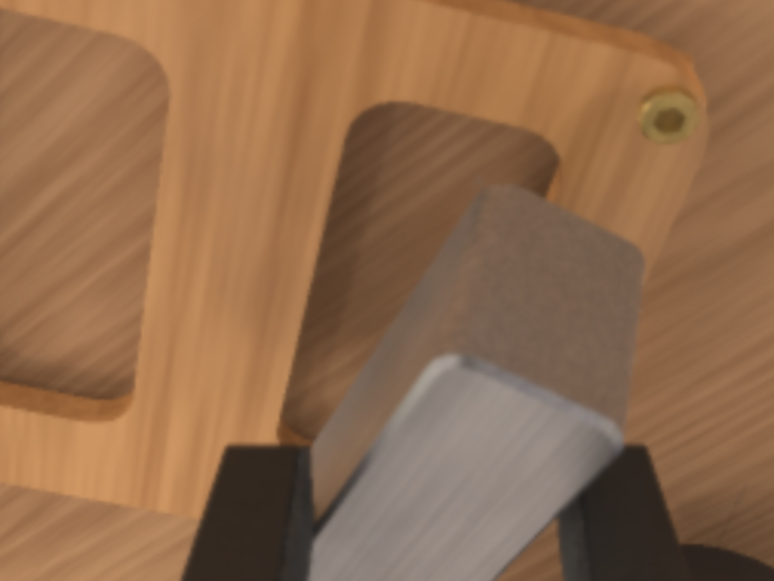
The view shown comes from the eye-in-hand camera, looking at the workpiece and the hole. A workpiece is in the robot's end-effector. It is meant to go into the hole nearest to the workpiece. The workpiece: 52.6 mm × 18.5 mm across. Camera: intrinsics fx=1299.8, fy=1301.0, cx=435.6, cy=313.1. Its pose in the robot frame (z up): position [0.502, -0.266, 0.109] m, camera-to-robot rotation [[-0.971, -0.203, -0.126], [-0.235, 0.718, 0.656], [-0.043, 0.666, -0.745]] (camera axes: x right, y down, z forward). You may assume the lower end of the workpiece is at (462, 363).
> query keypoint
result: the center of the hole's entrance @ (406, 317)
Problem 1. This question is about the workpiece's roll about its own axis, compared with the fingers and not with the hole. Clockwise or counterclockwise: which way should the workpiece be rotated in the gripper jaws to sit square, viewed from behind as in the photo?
Counterclockwise

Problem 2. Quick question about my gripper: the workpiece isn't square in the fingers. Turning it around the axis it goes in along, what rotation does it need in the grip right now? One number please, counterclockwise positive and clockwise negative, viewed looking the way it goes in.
25°

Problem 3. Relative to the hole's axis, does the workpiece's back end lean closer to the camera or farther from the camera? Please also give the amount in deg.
3° farther

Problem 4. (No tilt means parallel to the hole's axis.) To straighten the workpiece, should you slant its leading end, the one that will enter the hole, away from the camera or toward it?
away

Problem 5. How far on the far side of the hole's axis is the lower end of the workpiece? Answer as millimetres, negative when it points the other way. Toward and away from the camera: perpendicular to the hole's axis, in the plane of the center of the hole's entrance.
-1.1

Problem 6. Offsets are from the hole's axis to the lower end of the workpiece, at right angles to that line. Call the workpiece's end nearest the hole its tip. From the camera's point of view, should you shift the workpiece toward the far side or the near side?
The far side

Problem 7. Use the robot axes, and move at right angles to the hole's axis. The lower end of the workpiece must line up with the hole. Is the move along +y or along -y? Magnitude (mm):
2.4 mm +y

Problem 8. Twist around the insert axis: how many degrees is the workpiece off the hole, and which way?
11°, clockwise

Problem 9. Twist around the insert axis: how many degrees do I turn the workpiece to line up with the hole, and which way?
11°, counterclockwise

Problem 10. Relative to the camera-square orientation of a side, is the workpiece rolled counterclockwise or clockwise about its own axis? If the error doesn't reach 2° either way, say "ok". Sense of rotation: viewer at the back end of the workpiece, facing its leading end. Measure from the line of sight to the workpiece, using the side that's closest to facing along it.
clockwise

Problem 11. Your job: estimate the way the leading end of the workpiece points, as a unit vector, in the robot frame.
[-0.14, -0.08, -0.99]

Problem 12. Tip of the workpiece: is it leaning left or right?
Right.

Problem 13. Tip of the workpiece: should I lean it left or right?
Left.

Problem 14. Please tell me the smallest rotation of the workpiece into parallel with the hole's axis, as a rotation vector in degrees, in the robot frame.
[5, -8, 0]

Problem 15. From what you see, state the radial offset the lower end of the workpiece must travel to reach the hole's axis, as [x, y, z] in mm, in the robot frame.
[6.4, 2.4, 0.0]

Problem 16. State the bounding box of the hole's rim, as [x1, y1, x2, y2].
[270, 89, 577, 491]

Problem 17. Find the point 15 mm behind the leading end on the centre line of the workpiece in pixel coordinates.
(436, 467)

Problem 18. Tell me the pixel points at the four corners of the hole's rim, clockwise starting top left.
(356, 89), (577, 140), (444, 491), (270, 457)

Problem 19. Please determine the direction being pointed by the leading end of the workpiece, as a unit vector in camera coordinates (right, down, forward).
[0.19, -0.69, 0.70]

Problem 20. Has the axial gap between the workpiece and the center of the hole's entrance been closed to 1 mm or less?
no

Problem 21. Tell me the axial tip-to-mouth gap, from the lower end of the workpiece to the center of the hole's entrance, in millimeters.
8.2

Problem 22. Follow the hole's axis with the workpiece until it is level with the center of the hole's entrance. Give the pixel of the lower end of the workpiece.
(464, 313)
